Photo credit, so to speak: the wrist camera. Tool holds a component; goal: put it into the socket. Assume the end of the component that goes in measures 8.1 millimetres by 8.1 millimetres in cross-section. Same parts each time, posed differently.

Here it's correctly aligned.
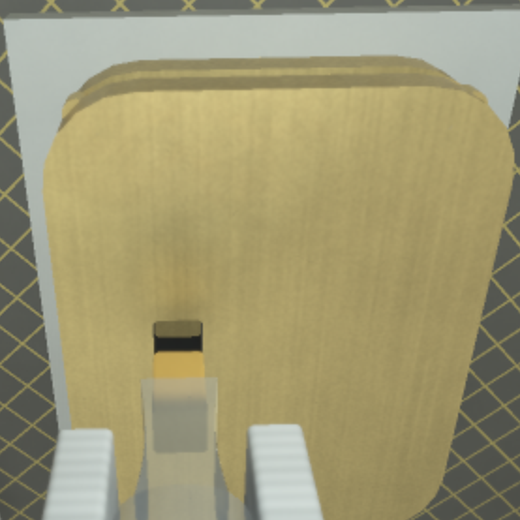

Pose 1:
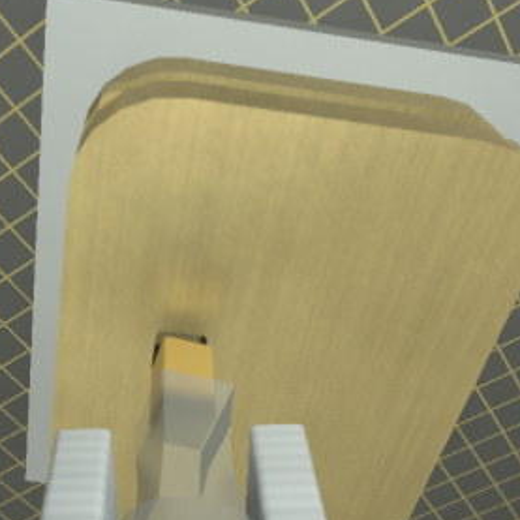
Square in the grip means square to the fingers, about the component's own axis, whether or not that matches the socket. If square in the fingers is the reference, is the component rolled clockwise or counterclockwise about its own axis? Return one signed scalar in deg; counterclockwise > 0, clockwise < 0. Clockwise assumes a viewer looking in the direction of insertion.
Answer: -19

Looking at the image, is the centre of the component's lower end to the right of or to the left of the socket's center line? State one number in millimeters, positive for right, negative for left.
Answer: 0.4

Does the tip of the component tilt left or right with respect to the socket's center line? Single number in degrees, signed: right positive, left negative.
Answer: 0

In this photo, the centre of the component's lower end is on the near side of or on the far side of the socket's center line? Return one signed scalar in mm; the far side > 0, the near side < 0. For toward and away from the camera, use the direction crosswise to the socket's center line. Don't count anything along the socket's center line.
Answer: -2.2
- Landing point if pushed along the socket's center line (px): (181, 343)
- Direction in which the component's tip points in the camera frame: [-0.01, -0.61, 0.80]

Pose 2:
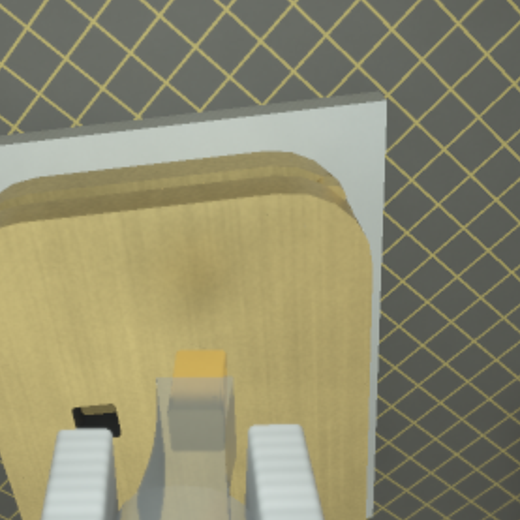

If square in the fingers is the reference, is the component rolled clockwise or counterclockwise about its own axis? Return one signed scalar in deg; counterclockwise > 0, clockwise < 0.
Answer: 3

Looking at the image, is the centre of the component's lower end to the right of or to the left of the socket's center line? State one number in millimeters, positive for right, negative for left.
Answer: 18.4

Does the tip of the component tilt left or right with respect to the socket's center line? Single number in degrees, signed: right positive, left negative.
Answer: 6

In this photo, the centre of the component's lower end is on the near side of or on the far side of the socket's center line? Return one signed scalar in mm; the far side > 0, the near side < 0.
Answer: -22.9
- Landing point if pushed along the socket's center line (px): (199, 328)
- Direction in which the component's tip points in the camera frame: [0.08, -0.53, 0.85]

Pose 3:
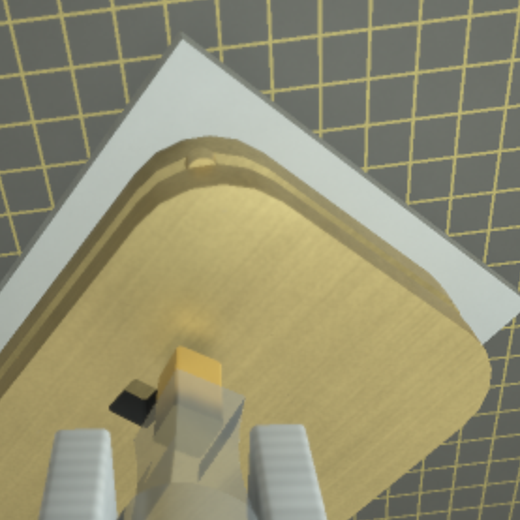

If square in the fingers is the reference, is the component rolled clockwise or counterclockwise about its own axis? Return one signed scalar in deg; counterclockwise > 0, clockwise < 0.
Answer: -27

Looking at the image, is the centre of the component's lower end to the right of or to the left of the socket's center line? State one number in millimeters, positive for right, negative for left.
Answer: 8.7

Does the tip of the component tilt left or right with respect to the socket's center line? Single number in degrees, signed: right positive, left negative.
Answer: 5

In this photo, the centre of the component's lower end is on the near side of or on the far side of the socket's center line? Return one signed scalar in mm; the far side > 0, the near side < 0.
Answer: -8.7
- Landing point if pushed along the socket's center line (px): (188, 361)
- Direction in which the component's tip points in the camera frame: [0.02, -0.52, 0.86]

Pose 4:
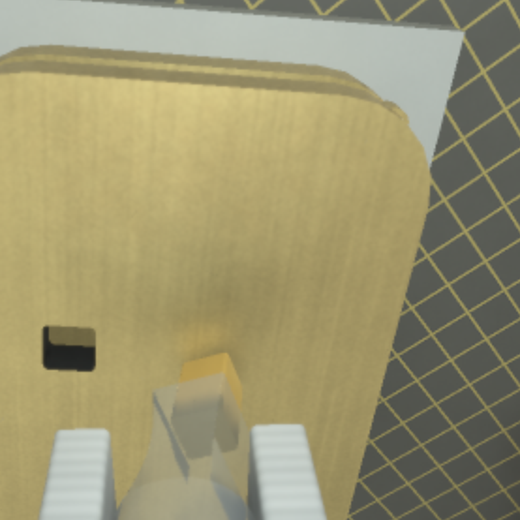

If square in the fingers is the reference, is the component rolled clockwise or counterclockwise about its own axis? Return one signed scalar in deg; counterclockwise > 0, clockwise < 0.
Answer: 20

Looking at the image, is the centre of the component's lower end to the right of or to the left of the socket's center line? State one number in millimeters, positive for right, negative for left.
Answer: 23.8

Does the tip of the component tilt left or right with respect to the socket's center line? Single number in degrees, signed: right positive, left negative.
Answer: 8

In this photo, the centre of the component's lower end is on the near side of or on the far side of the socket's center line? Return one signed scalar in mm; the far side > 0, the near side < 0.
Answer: 3.5
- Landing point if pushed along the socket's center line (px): (212, 373)
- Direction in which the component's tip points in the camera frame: [0.12, -0.48, 0.87]

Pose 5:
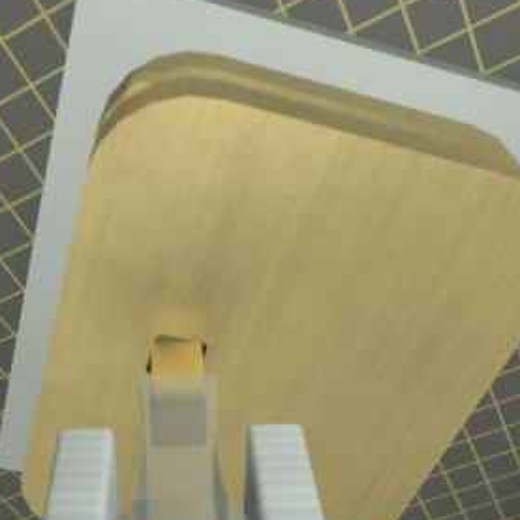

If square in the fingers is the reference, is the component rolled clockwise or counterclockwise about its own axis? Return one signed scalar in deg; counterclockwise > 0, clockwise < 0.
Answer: 0

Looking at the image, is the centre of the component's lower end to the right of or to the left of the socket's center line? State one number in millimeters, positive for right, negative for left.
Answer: 0.1

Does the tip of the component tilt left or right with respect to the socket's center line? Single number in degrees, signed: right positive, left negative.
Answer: -2

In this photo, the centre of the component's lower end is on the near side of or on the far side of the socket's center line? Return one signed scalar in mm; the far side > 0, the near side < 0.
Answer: 0.0
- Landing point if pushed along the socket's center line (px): (176, 358)
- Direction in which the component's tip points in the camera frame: [-0.03, -0.59, 0.81]
